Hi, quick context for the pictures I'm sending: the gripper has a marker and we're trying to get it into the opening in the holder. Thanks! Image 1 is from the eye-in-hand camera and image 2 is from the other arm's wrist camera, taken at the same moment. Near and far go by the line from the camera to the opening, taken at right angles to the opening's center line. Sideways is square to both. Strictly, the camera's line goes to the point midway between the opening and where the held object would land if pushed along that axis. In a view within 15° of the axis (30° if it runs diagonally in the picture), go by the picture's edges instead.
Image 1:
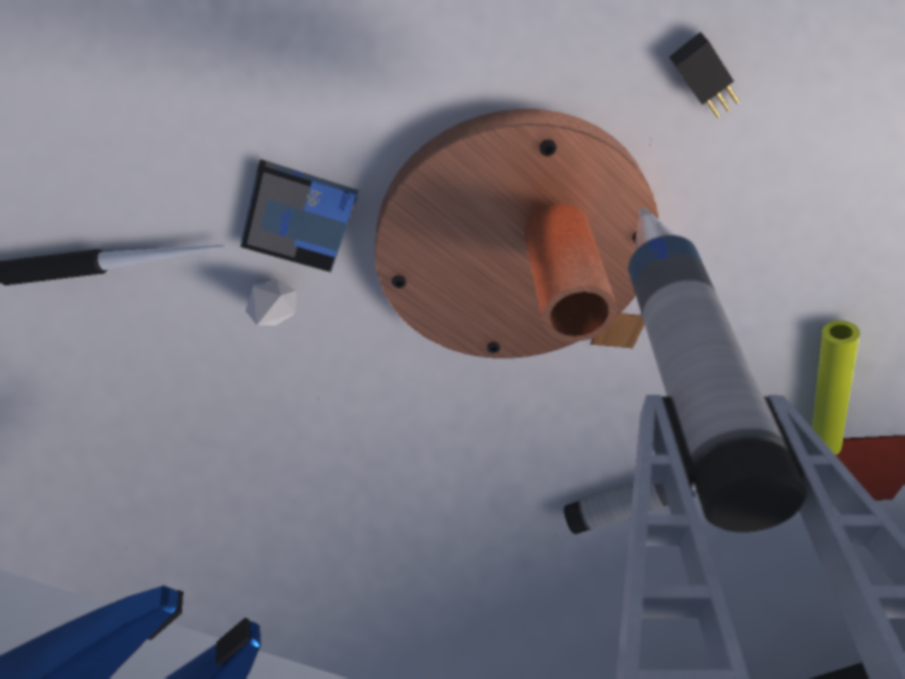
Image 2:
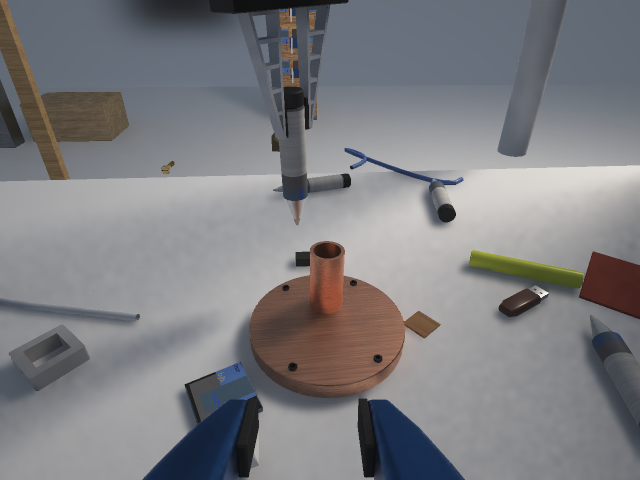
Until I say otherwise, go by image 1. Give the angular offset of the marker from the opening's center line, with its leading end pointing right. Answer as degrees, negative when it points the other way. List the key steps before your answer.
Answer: Leading end at (642, 210)
50 mm back along its center line: (688, 330)
If it were straight, that would be at (697, 330)
The difference has a component of 9.3 px left
At about 4.65 px/mm, that's 9.3 / 4.65 = 2.0 mm
Its back end leans asin(2.0 / 50) = 2° that way, so its leading end points right
Answer: 2
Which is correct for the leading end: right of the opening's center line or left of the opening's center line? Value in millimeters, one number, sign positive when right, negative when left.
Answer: 27.3
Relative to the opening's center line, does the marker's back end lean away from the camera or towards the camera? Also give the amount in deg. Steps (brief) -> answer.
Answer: If it were straight, the marker would be seen about 37° from end-on
It's seen about 35° from end-on
Its back end leans 37 - 35 = 2° towards the camera, so its leading end points away from the camera
Answer: towards, 2°
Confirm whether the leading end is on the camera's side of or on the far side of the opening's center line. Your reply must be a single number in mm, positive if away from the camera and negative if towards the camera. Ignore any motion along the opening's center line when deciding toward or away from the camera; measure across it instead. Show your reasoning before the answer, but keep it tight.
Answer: Image 1: leading end at (642, 210), opening at (579, 314)
Image 2: leading end at (297, 224), opening at (327, 250)
Let g be the gap along the axis, d the offset away from image 1's camera, and s the offset to the right in image 1
s ≈ 27.3 mm
In image 1 it looks -23.4 mm out along the axis: 0.68 g + 0.73 d - 0.07 s = -23.4
In image 2 it looks 18.6 mm out along the axis: 0.83 g - 0.12 d + 0.54 s = 18.6
Solving: g = 0.3 mm, d = -29.8 mm
Answer: -29.8
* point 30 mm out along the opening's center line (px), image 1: (598, 383)
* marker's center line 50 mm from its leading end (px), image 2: (293, 162)
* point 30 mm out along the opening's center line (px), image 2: (328, 211)
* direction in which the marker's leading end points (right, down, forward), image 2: [0.02, 0.83, 0.56]
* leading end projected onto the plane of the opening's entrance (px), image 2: (297, 225)
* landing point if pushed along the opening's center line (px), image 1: (642, 210)
